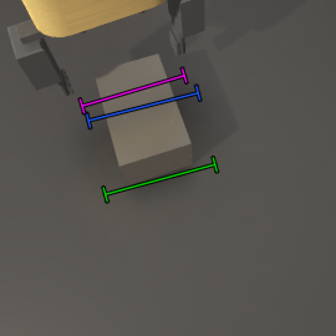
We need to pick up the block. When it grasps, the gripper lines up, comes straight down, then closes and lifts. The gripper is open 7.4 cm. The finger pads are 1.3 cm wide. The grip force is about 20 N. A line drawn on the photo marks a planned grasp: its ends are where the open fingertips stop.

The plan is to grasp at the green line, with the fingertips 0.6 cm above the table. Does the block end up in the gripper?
Yes.
